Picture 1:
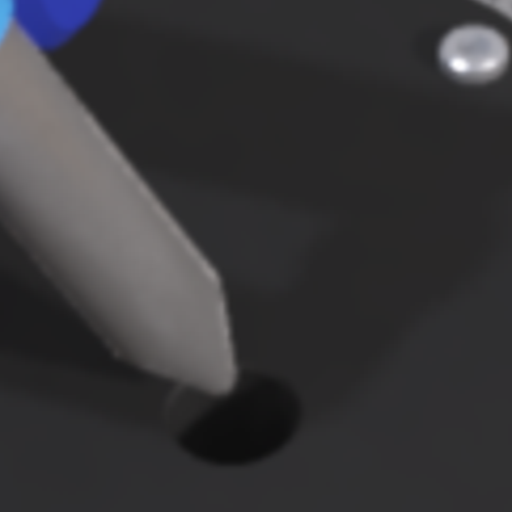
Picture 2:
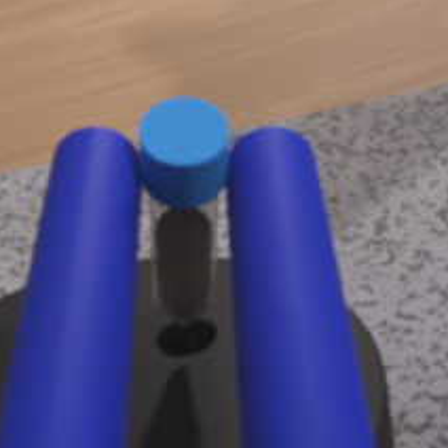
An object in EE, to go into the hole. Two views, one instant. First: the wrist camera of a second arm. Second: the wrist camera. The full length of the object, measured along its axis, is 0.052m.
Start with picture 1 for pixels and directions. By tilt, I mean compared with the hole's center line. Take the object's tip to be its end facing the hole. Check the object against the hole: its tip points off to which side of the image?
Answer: Right

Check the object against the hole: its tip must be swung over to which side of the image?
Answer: Left

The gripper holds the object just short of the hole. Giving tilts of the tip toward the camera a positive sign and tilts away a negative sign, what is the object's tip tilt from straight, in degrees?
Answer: +2°

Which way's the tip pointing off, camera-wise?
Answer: Toward the camera.
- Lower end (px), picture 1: (221, 382)
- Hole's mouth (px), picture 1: (232, 413)
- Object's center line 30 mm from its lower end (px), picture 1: (31, 151)
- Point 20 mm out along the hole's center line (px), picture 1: (222, 249)
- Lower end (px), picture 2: (183, 320)
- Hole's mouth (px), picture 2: (185, 336)
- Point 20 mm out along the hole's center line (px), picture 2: (162, 247)
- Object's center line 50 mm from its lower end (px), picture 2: (183, 141)
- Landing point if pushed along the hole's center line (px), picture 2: (188, 338)
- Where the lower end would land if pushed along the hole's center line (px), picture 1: (223, 415)

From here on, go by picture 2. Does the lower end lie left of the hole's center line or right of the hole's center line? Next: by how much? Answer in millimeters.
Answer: Right, 0.4 mm
